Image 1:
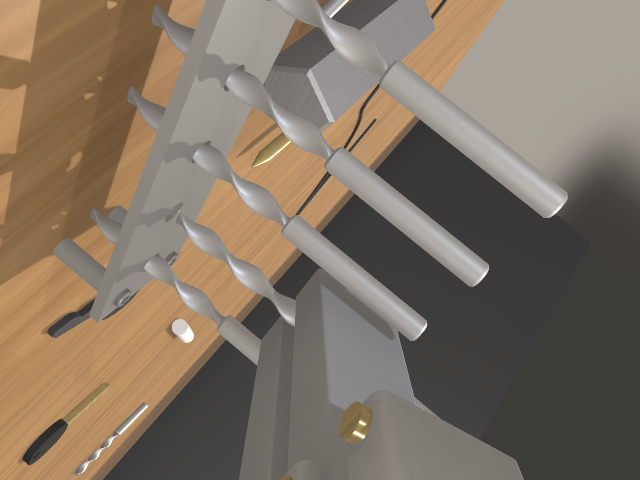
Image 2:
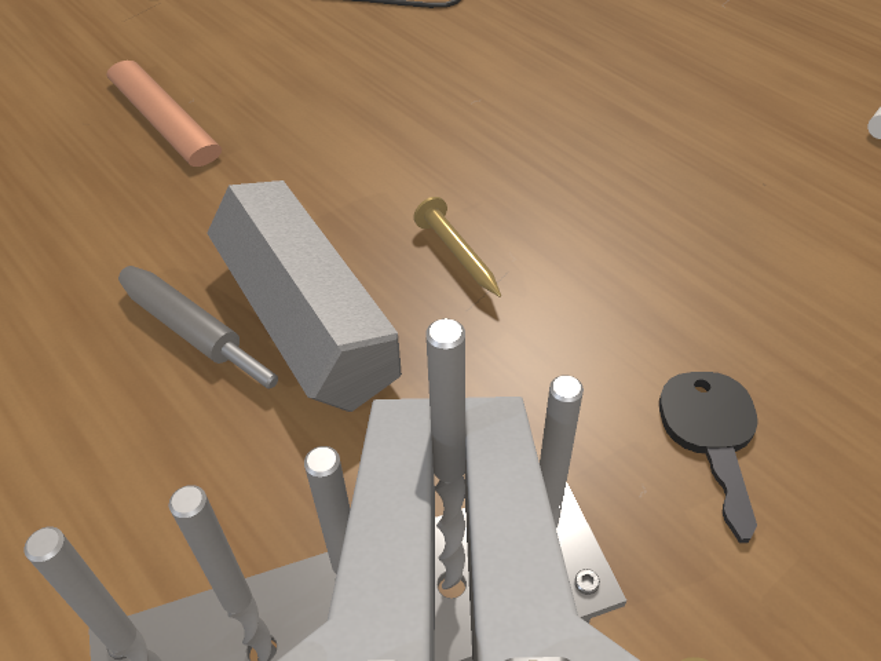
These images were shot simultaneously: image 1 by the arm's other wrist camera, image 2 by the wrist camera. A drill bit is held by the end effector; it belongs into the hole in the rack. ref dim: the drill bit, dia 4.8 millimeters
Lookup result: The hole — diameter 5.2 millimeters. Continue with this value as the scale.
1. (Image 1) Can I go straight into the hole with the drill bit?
Yes. It's lined up and straight, so push it straight in.
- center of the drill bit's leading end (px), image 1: (179, 217)
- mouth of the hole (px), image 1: (174, 212)
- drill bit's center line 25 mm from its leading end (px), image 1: (270, 293)
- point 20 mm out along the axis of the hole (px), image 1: (246, 273)
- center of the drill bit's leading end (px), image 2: (452, 580)
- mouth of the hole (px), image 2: (451, 584)
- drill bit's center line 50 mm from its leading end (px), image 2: (448, 429)
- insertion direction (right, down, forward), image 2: [0.02, 0.65, 0.76]
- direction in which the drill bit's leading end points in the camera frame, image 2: [0.02, 0.65, 0.76]
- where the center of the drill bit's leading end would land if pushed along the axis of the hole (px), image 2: (452, 584)
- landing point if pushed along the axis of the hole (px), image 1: (173, 213)
